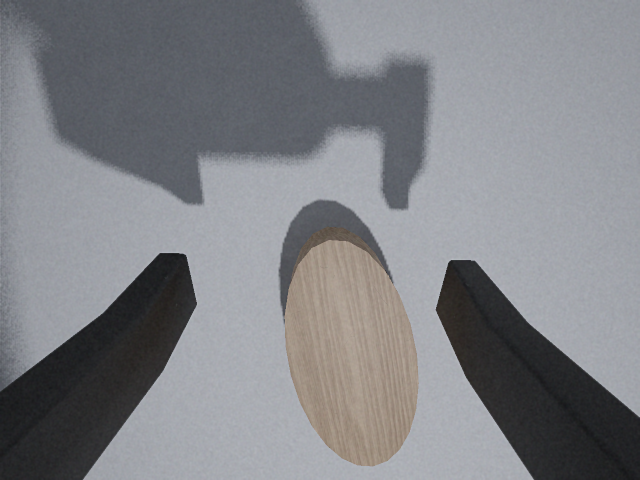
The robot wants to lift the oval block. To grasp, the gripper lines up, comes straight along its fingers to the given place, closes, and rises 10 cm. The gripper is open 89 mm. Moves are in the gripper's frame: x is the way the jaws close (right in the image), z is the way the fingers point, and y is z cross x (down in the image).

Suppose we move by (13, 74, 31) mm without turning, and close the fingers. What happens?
It's held firmly, and lifts cleanly.

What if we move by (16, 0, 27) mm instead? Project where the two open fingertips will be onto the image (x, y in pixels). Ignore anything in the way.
(251, 244) and (458, 249)

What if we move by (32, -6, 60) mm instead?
(295, 201) and (469, 205)

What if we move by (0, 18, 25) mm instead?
(218, 279) and (415, 284)
